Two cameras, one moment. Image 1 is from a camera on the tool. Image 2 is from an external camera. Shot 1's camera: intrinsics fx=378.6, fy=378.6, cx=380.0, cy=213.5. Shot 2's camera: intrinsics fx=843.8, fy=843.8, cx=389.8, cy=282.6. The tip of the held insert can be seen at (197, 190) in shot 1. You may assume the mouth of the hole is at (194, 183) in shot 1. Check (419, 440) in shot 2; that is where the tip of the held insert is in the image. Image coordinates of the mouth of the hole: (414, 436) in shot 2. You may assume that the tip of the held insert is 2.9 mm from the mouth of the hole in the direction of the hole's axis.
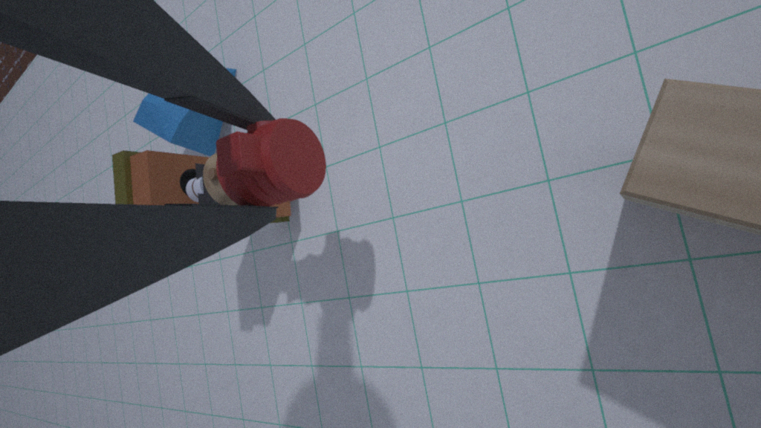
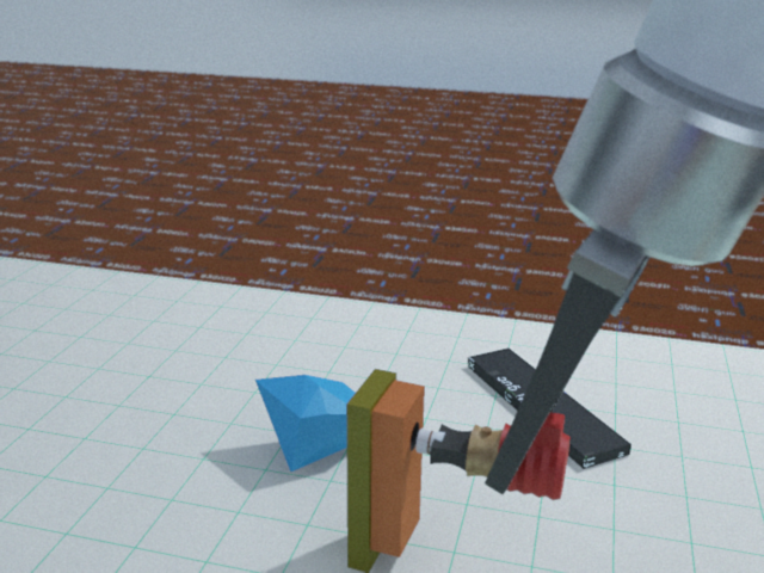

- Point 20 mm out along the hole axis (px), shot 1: (225, 175)
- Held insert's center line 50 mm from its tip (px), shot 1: (286, 160)
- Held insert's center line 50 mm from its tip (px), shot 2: (548, 464)
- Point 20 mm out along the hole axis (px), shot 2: (463, 447)
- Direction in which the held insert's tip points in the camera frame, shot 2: [-0.95, -0.13, 0.27]
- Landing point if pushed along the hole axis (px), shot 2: (412, 438)
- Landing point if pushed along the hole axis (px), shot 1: (193, 191)

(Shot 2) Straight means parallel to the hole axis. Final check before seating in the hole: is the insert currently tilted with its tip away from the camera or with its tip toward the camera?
It is tilted with its tip 2° toward the camera.

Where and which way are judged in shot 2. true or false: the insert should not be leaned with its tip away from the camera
false

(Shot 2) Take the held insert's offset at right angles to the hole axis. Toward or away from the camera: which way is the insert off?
Toward the camera
